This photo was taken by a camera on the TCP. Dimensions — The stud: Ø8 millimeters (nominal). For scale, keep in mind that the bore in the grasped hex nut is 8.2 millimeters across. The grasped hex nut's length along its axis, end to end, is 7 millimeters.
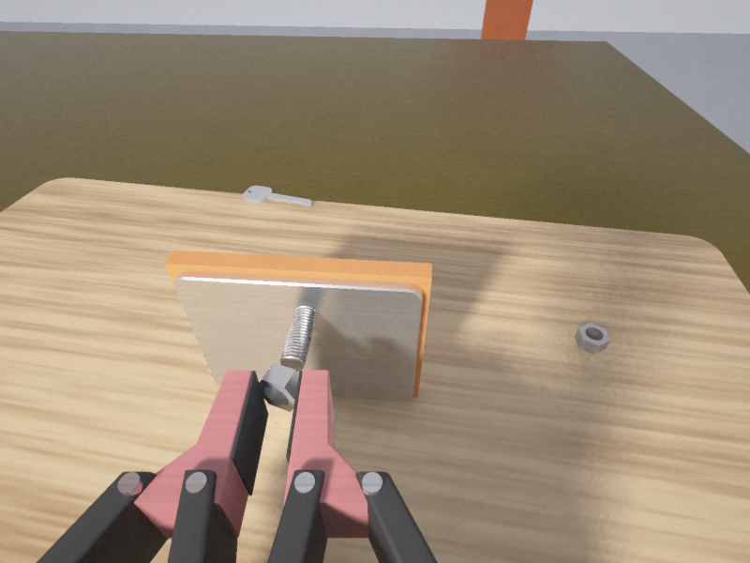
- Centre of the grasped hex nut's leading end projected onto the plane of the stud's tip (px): (291, 364)
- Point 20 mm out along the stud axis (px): (276, 422)
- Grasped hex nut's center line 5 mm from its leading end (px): (279, 391)
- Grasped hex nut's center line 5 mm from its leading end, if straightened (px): (284, 392)
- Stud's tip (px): (291, 364)
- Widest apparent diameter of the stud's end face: 24 px
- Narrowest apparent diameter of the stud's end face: 14 px
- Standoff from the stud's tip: 5 mm
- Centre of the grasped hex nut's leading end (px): (287, 378)
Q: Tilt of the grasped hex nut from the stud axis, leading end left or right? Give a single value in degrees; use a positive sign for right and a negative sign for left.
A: 16.3
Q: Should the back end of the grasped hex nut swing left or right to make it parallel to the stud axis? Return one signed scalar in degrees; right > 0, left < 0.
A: 16.3
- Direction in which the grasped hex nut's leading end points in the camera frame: [0.37, -0.62, 0.69]
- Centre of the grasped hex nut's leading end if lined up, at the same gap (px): (288, 378)
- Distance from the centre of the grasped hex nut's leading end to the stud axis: 0 mm
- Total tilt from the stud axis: 17.0 degrees
